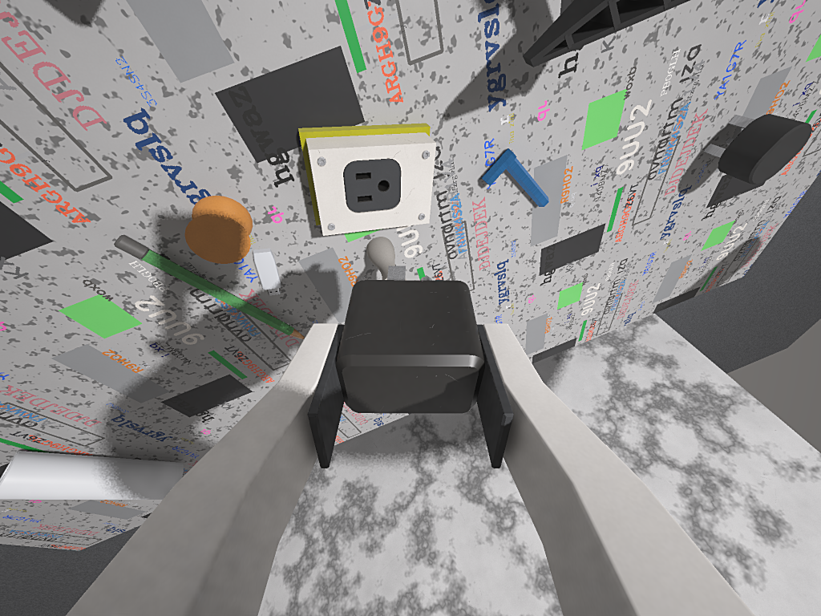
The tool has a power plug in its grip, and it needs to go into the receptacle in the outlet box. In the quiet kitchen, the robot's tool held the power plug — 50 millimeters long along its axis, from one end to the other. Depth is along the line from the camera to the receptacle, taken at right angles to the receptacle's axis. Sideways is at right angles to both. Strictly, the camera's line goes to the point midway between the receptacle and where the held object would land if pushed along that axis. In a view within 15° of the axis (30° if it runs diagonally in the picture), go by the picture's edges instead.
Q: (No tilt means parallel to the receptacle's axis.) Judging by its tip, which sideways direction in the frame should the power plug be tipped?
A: Left
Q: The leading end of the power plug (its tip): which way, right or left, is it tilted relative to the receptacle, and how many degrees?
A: Right, 15°
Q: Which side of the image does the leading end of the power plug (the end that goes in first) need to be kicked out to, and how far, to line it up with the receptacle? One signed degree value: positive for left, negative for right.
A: 15°
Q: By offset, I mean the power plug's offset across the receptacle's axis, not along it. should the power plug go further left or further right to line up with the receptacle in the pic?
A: further right
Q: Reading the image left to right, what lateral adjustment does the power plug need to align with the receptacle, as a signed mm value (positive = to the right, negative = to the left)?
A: +3.5 mm
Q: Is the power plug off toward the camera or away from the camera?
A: away from the camera
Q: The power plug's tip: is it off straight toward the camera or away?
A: Away, by 9°.
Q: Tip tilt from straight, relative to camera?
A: 9° away from the camera.
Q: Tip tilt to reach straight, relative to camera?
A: 9° toward the camera.
